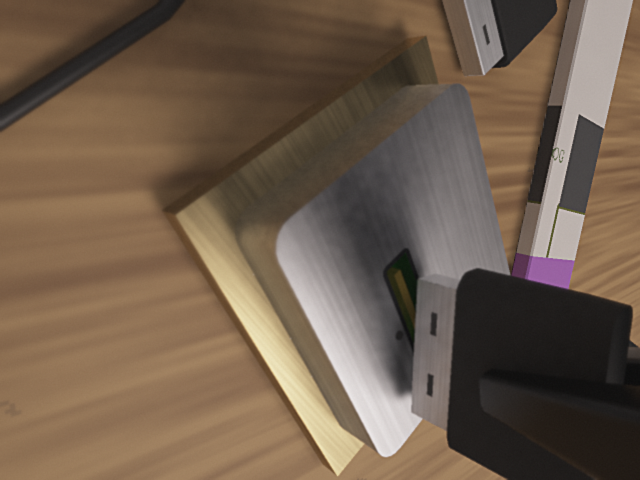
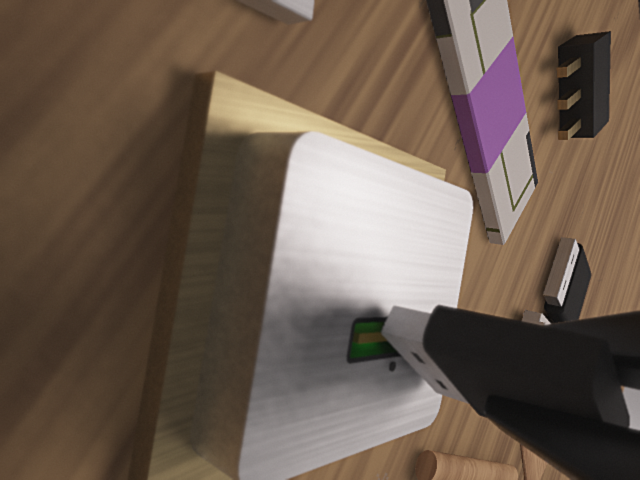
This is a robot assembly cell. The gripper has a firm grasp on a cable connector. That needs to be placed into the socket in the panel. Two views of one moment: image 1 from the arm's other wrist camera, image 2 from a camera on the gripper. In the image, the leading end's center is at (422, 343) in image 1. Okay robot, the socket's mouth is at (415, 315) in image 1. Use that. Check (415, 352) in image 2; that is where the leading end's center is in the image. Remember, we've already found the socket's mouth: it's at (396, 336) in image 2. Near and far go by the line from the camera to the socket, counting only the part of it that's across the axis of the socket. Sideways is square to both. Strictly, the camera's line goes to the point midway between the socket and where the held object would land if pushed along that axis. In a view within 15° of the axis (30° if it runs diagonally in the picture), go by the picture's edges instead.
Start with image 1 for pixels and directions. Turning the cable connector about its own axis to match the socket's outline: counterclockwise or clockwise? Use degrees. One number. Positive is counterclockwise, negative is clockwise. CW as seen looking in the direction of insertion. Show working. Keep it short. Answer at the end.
Across its leading end, its midline runs from (419, 407) to (426, 275)
Matched to the socket, that would run from (439, 388) to (403, 292)
So it's rolled about 30° clockwise
Answer: +30
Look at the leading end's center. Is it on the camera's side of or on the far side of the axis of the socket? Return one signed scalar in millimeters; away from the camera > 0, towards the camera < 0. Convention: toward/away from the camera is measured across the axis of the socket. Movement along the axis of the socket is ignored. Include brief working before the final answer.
Image 1: leading end at (422, 343), socket at (415, 315)
Image 2: leading end at (415, 352), socket at (396, 336)
Let g be the gap along the axis, d the offset away from image 1's camera, and s the offset downward in image 1
s ≈ 4.8 mm
In image 1 it looks 3.2 mm out along the axis: 0.82 g + 0.57 d - 0.02 s = 3.2
In image 2 it looks 1.8 mm across the axis (down is positive): -0.7 d + 0.72 s = 1.8
Solving: g = 2.4 mm, d = 2.4 mm
Answer: +2.4
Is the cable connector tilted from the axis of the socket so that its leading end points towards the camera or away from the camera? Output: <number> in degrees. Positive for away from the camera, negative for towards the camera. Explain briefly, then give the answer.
If it were straight, the cable connector would be seen about 57° from end-on
It's seen about 58° from end-on
Its back end leans 58 - 57 = 1° away from the camera, so its leading end points towards the camera
Answer: -1
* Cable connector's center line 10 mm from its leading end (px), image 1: (464, 360)
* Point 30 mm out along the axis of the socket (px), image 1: (559, 370)
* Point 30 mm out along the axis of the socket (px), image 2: (553, 385)
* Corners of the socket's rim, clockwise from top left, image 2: (355, 323), (434, 319), (429, 347), (349, 358)
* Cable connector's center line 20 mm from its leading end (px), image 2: (513, 379)
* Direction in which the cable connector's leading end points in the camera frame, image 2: [-0.75, -0.09, 0.66]
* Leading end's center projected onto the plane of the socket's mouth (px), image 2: (406, 349)
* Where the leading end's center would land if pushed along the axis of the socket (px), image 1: (413, 339)
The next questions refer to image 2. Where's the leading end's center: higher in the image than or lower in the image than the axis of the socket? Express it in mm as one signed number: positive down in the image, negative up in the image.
+1.8
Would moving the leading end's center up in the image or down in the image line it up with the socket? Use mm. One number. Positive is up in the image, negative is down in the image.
+1.8
